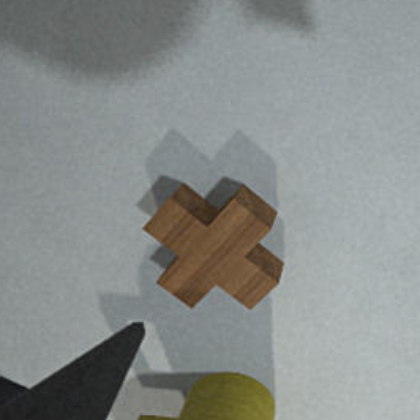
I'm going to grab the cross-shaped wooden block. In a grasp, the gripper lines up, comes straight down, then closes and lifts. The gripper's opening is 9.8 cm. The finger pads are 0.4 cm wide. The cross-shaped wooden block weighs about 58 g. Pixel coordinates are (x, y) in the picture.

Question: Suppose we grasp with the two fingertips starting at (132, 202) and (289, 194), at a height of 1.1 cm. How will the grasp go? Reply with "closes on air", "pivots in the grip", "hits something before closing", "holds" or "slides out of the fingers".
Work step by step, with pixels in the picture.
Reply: Way in: clear.
The fingers overlap it by 1.4 cm from their tips.
They meet a corner or a slope.
That's too steep for friction to hold.
Answer: slides out of the fingers
